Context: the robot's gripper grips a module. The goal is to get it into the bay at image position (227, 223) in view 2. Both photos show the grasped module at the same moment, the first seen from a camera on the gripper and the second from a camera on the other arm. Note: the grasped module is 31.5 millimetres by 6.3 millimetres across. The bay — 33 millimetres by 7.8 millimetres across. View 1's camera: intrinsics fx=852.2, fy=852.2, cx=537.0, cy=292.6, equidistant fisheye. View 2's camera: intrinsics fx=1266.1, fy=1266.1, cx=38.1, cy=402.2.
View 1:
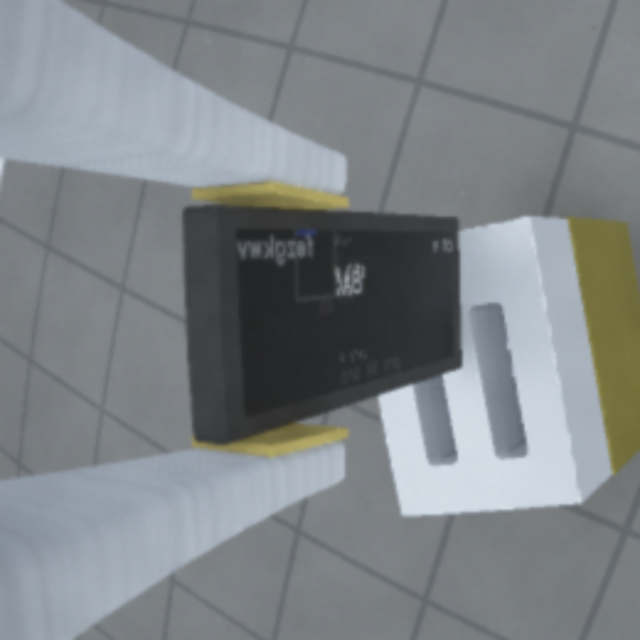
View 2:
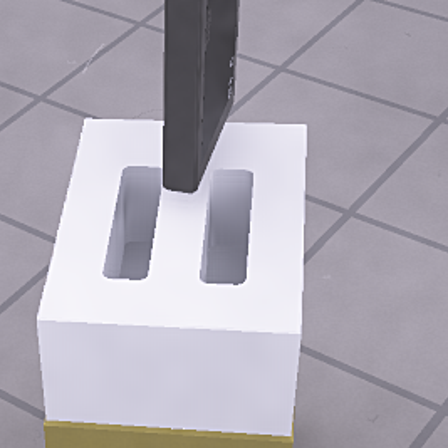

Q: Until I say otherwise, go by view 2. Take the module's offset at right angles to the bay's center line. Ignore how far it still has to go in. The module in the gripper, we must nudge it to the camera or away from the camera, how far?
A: To the camera, 20.2 mm.

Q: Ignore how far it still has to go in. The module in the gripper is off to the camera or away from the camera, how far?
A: Away from the camera, 20.2 mm.

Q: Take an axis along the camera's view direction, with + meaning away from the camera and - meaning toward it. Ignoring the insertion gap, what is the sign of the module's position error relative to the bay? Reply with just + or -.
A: +

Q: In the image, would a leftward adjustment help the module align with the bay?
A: No

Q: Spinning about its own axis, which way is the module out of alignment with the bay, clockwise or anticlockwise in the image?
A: It's out clockwise.

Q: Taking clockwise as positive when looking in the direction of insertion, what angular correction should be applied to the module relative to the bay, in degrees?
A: -10°

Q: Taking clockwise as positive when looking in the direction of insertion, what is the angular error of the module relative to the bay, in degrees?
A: 10°
